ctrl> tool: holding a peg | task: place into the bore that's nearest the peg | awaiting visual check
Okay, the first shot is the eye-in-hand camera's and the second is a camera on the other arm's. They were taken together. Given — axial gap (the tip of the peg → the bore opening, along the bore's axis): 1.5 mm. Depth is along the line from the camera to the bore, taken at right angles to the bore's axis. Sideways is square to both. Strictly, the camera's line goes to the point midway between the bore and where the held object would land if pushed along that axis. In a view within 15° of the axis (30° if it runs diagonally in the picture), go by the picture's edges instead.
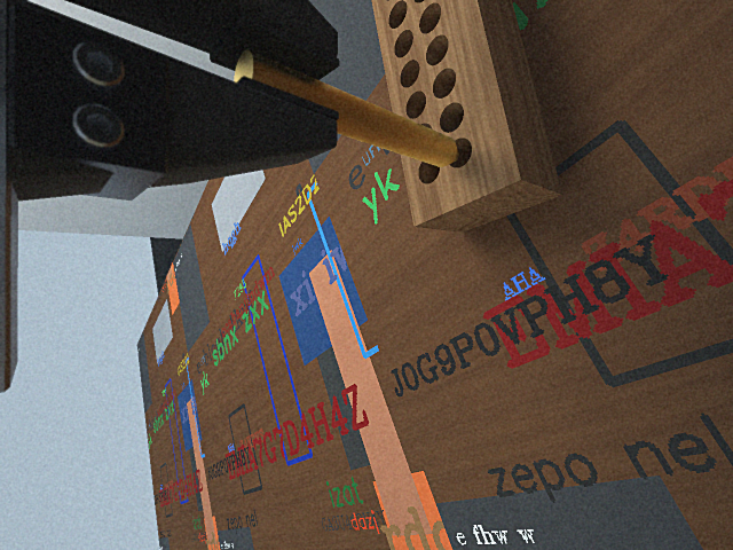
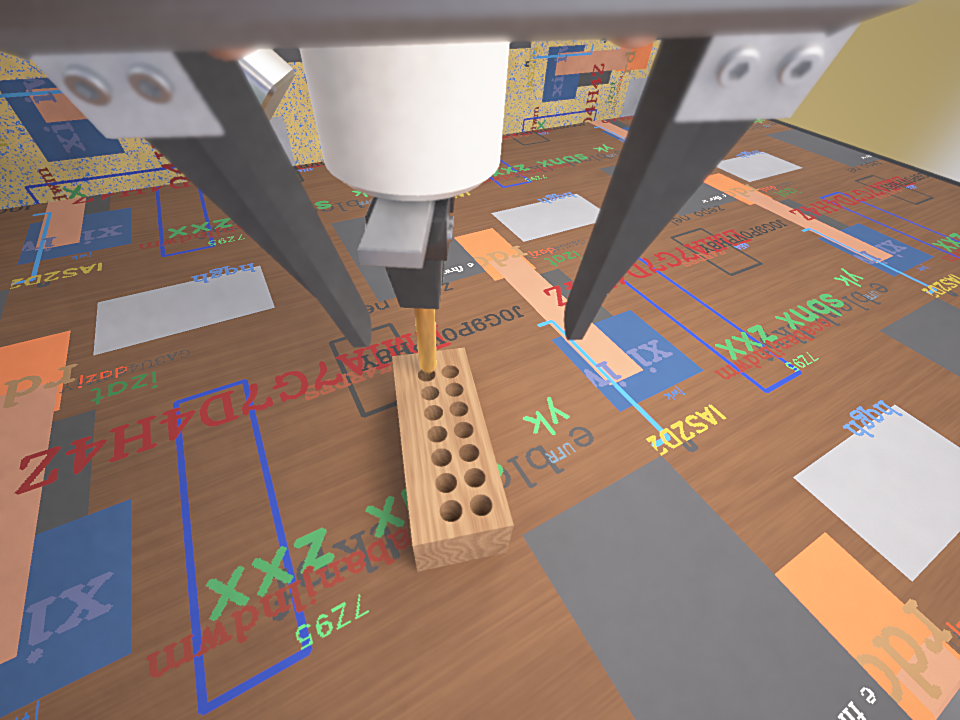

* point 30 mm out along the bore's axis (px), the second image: (424, 336)
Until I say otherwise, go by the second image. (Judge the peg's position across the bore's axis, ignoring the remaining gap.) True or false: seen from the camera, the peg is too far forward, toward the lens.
False
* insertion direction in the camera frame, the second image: [-0.05, 0.69, 0.72]
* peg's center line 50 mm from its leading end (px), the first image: (339, 112)
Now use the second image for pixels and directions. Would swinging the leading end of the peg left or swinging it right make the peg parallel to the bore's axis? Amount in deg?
0 degrees
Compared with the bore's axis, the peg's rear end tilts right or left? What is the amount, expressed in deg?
0 degrees
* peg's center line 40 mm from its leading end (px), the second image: (425, 319)
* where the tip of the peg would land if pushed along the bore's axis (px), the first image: (456, 156)
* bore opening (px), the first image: (459, 153)
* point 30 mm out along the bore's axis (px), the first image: (400, 130)
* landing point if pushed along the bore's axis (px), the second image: (428, 373)
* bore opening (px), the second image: (426, 374)
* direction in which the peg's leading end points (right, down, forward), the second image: [-0.05, 0.68, 0.73]
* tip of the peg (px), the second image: (428, 371)
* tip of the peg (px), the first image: (454, 156)
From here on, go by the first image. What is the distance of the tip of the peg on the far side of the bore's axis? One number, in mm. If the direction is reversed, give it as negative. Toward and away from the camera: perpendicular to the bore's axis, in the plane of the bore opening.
0.3
